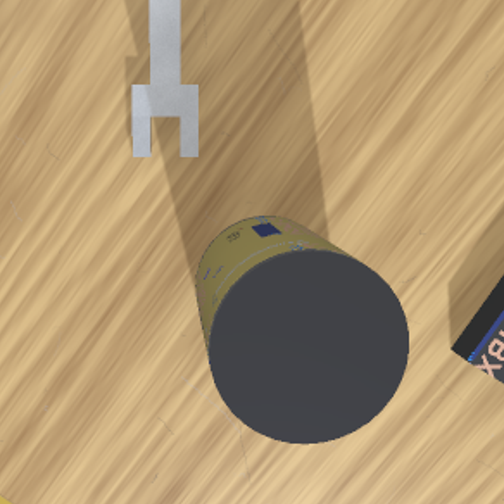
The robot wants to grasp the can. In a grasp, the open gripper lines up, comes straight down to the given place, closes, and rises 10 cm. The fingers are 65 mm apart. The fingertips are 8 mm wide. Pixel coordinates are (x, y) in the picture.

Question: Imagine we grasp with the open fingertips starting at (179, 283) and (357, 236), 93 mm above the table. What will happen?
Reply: It slips out as the fingers close.
